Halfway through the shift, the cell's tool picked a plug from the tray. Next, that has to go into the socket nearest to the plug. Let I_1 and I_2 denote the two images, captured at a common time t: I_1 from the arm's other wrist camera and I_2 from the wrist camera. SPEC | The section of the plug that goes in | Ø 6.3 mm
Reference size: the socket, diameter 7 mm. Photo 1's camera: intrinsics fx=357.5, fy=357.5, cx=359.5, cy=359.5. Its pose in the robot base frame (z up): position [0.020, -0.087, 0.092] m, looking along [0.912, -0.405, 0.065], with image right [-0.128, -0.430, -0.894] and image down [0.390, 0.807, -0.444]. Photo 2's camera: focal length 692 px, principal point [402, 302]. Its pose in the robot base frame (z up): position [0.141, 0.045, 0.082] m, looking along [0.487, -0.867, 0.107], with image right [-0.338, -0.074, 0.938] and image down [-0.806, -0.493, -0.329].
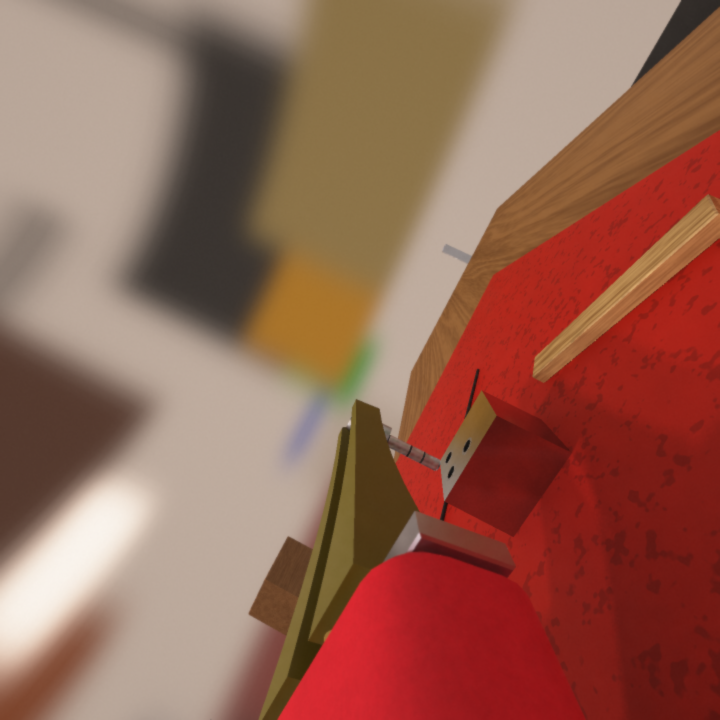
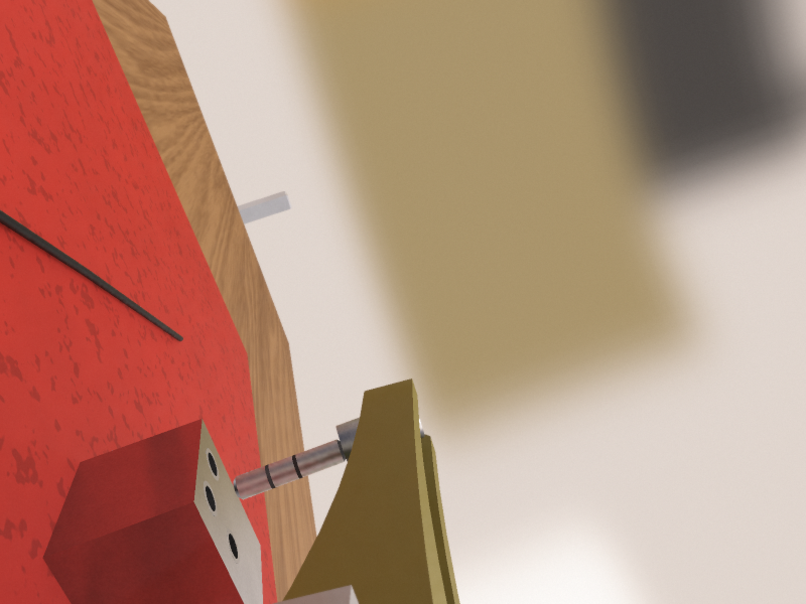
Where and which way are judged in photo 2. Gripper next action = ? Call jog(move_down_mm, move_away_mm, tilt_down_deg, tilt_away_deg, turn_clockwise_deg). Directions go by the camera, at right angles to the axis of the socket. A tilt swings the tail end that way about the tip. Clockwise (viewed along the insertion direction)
jog(-0.1, 0.1, 0, 0, 0)
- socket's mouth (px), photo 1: [451, 472]
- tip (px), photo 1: [438, 466]
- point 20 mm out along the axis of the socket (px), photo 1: [415, 454]
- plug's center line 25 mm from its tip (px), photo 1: [395, 443]
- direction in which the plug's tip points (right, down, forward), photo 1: [0.89, 0.44, -0.06]
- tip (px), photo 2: [236, 489]
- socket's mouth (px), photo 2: [210, 498]
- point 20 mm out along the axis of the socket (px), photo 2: [283, 471]
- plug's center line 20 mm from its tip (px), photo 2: [308, 462]
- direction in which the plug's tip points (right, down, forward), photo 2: [-0.94, 0.33, -0.10]
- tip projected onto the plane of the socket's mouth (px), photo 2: [210, 498]
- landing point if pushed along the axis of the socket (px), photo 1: [451, 472]

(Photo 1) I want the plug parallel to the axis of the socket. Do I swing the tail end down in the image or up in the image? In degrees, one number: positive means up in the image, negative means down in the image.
0
